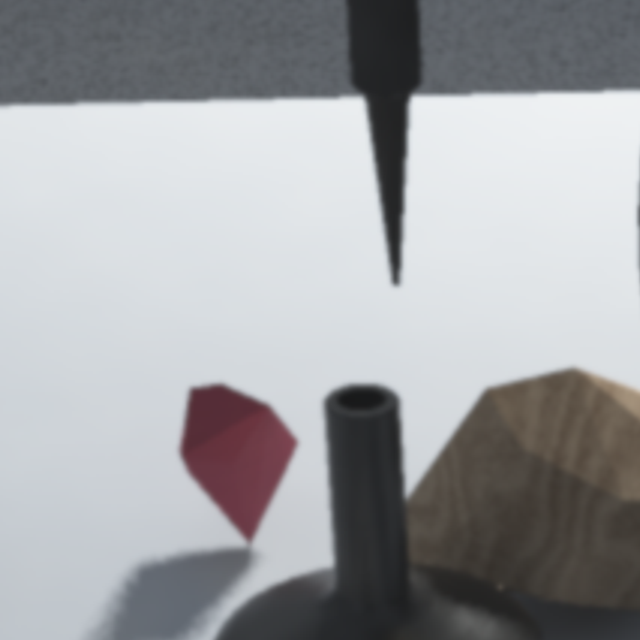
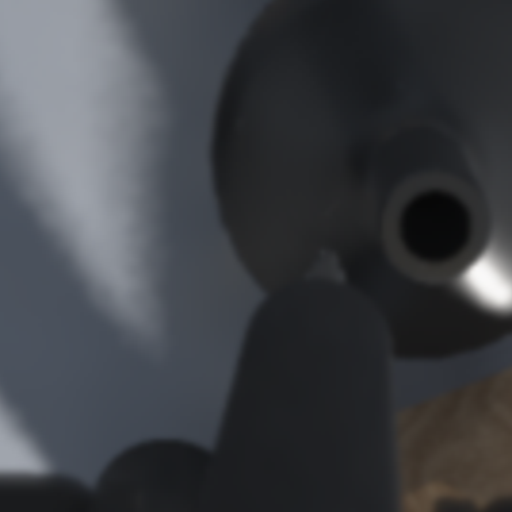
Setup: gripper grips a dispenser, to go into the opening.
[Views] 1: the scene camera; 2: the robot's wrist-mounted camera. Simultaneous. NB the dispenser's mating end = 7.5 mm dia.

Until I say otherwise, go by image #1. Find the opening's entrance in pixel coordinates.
(361, 399)

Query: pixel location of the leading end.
(396, 284)

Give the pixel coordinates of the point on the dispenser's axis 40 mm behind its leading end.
(385, 48)

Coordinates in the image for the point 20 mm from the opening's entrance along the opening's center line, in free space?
(355, 288)

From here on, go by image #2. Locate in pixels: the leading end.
(327, 256)

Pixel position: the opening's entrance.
(435, 226)

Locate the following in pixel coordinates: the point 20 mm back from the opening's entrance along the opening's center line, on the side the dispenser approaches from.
(446, 265)

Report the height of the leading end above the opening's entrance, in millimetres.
25.2 mm

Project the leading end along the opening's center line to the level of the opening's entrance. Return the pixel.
(328, 208)

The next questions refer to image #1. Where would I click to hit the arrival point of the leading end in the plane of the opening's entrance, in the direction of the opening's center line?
(404, 426)

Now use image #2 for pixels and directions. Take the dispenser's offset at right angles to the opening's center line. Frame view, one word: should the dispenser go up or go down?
down

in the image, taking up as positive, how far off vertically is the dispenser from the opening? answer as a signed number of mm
+2.1 mm

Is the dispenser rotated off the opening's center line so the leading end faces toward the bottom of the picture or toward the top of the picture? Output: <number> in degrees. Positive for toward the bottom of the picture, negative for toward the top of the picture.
0

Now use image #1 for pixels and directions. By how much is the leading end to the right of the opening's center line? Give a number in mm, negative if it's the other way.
6.5
